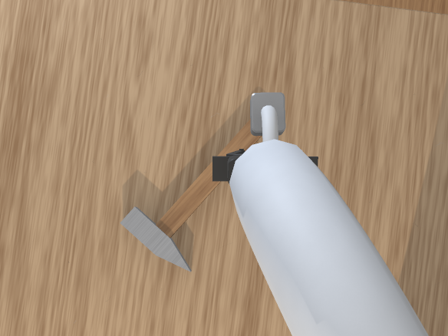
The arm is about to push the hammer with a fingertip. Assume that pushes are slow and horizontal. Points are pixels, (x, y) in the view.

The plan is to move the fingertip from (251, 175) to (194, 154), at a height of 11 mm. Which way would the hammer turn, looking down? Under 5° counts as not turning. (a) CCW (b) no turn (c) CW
a

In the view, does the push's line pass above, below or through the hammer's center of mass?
Above it

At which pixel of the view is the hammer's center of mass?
(160, 230)

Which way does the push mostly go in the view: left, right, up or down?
left
